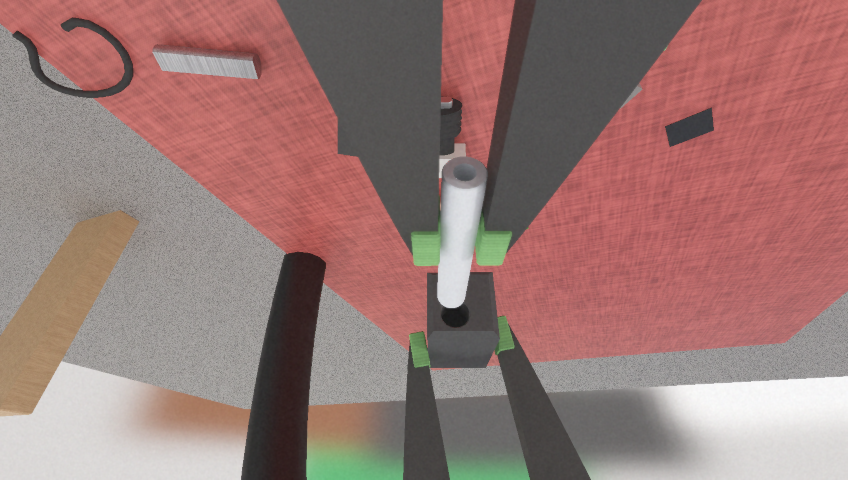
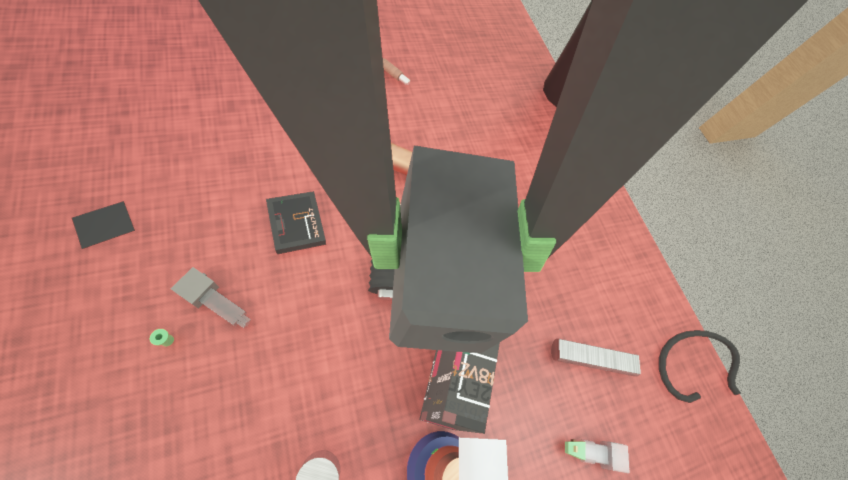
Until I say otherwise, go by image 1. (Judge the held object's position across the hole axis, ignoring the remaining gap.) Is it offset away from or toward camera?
Toward
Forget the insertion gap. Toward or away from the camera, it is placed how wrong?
Too much toward the camera
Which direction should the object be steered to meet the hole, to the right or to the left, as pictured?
It should be steered to the right.
